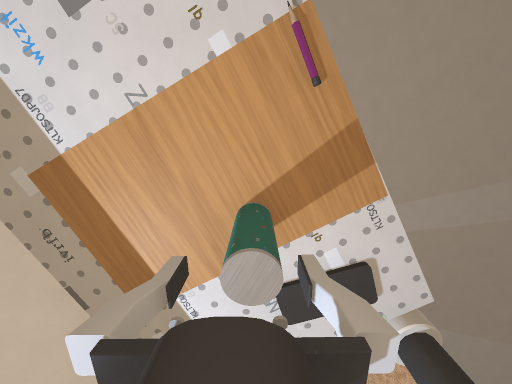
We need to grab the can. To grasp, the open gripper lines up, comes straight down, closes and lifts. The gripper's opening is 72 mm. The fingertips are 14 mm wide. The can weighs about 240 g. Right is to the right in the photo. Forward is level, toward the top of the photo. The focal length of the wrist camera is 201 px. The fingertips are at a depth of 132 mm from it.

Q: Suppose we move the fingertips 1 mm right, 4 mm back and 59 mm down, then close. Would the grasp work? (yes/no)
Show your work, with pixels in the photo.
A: Open fingertips: (209, 231) and (285, 231)
Their height above the table: 104 mm
Way in: clear.
The fingers overlap it by 30 mm from their tips.
They meet a corner or a slope.
That's too steep for friction to hold.
Answer: no
